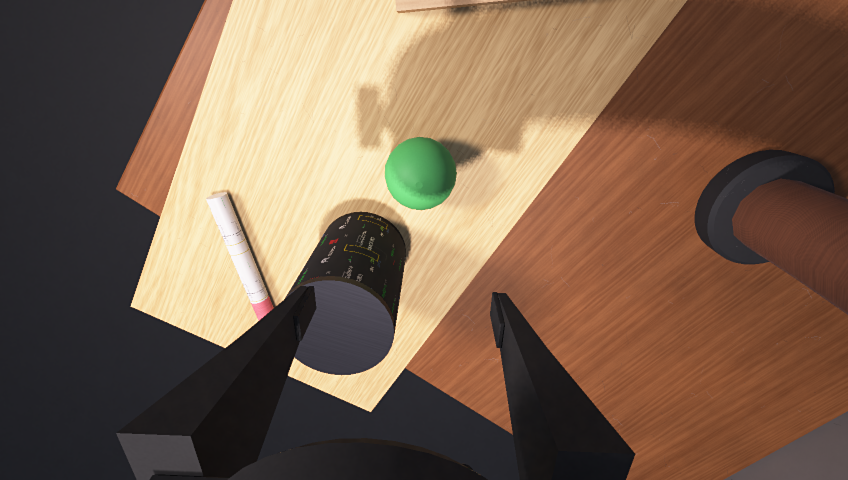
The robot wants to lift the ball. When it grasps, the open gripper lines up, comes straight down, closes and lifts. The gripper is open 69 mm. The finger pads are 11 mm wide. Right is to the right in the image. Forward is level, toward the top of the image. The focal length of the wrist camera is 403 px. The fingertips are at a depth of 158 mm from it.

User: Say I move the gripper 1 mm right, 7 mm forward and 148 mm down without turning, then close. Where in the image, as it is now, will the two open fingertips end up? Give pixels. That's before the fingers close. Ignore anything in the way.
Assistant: (371, 174) and (468, 177)

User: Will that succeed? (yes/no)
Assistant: yes

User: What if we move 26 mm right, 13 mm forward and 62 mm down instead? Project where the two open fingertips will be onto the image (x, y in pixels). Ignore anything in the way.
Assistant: (395, 209) and (529, 213)

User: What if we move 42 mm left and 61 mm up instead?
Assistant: (93, 425) and (356, 435)
